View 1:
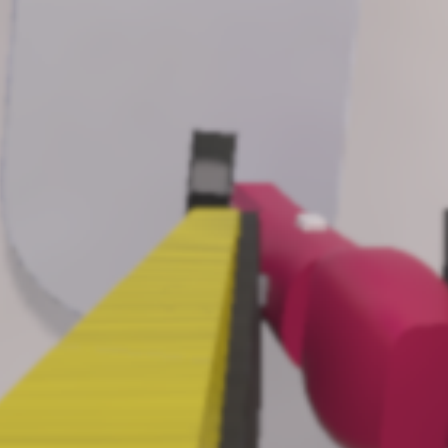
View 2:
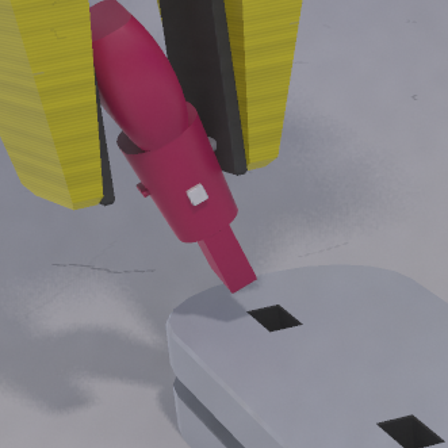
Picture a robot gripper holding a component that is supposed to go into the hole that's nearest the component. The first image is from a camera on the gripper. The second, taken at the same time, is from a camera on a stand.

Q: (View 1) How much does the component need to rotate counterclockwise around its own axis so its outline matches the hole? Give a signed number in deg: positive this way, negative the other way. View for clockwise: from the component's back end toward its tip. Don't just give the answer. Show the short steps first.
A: Across its tip, its midline runs from [241, 264] to [251, 180]
Matched to the hole, that would run from [243, 264] to [249, 180]
So it's rolled about 2° clockwise
=> 2
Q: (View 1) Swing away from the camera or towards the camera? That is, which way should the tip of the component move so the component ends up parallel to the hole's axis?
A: Towards
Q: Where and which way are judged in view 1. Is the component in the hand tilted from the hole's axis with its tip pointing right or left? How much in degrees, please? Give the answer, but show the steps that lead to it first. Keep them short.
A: Tip at [246, 222]
30 mm back along its center line: [393, 365]
If it were straight, that would be at [231, 402]
The difference has a component of 158.4 px right
At about 14.62 px/mm, that's 158.4 / 14.62 = 10.8 mm
Its back end leans asin(10.8 / 30) = 21° that way, so its tip points left
=> 21° left
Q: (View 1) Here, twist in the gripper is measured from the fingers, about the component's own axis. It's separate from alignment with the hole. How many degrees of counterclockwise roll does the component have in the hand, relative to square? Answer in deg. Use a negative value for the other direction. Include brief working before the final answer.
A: Across its tip, its midline runs from [241, 264] to [251, 180]
Square in the fingers, that would run from [247, 263] to [246, 180]
So it's rolled about 8° clockwise
=> -8
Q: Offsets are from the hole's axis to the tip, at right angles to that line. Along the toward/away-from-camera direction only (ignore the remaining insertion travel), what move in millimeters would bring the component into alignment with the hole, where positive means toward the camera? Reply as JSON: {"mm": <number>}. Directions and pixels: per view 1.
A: {"mm": 1.8}
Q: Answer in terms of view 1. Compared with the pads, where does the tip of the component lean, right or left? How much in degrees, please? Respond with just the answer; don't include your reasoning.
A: 22° left
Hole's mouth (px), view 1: [211, 174]
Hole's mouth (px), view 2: [274, 318]
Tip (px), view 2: [235, 275]
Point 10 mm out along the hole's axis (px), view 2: [265, 234]
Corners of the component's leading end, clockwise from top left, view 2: [212, 270], [237, 255], [258, 279], [232, 294]
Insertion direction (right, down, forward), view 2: [0.10, 0.95, 0.30]
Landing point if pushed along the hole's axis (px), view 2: [240, 319]
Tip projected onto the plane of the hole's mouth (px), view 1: [248, 197]
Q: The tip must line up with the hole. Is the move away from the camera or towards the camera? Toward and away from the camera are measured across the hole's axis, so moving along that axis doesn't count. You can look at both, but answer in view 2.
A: Towards
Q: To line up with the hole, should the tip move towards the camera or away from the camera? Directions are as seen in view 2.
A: Towards
